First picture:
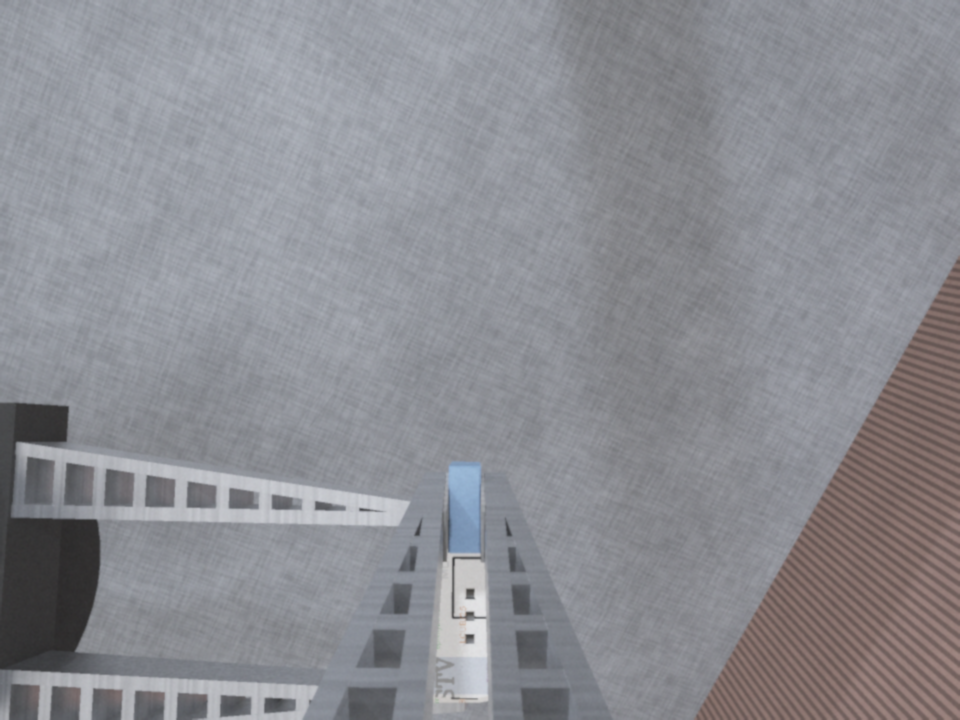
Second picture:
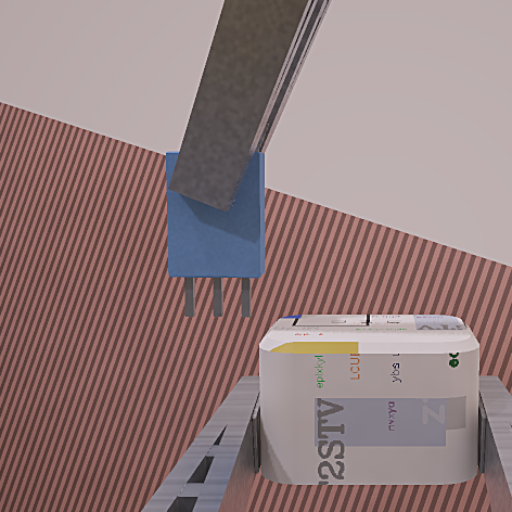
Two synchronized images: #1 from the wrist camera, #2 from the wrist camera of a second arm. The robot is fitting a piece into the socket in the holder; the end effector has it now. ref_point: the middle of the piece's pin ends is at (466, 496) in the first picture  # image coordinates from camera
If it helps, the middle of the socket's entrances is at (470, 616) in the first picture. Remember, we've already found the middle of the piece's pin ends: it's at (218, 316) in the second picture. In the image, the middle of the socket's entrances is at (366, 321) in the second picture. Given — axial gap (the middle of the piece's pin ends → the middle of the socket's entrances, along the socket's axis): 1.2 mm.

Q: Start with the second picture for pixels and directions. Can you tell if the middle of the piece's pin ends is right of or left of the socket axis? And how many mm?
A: Left, 26.7 mm

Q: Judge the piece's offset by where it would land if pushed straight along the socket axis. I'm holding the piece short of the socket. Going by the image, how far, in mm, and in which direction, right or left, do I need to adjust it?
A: 26.7 mm, right

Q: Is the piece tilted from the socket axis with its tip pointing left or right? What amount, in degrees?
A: 0°

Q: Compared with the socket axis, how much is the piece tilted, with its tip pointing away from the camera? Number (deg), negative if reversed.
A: 0

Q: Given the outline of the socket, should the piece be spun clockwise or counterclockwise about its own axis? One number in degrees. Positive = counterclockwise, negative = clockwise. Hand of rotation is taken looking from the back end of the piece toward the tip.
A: 0
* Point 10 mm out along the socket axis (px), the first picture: (469, 627)
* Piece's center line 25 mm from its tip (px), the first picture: (464, 507)
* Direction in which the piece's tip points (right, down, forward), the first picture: [-0.01, 0.10, 1.00]
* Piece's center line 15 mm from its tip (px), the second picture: (217, 233)
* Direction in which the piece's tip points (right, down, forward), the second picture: [-0.01, 0.99, 0.12]
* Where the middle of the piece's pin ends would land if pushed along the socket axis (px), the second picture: (218, 322)
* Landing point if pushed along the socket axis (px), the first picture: (466, 496)

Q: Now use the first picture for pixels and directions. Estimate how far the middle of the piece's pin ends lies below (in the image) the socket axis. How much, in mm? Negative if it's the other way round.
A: -26.8

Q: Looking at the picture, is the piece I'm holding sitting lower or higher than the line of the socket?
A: higher
